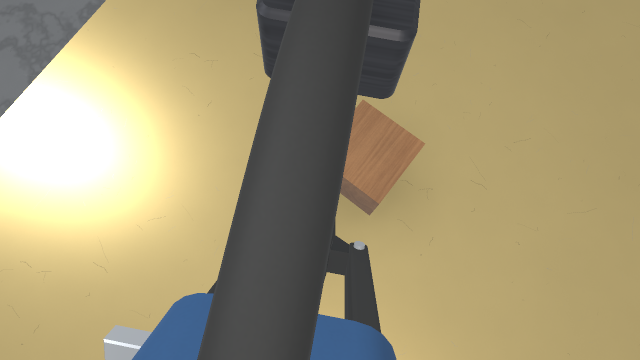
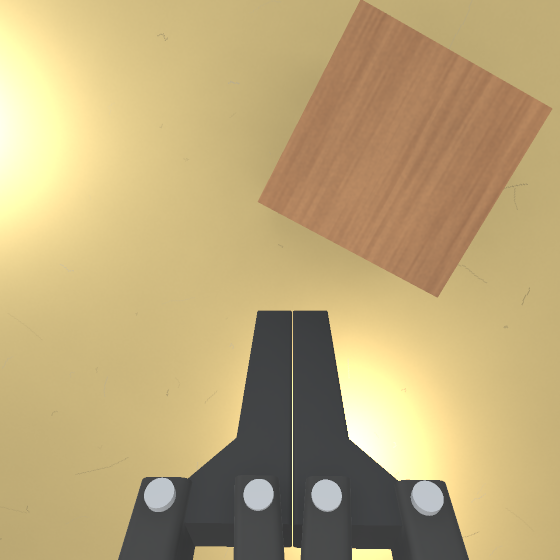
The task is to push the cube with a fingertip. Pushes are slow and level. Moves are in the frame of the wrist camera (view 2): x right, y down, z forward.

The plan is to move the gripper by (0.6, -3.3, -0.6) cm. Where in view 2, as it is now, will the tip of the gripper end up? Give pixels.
(323, 175)

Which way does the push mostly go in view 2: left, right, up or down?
up

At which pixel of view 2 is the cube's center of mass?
(380, 164)

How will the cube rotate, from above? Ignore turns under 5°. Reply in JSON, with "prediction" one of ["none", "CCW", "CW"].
{"prediction": "CW"}

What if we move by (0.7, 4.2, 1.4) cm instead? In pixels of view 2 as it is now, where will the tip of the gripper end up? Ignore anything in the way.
(317, 483)

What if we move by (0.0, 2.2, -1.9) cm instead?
(295, 456)

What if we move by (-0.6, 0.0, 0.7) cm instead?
(267, 323)

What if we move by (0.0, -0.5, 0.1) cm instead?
(292, 304)

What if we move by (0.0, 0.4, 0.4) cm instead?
(291, 339)

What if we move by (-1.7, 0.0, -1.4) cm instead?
(205, 334)
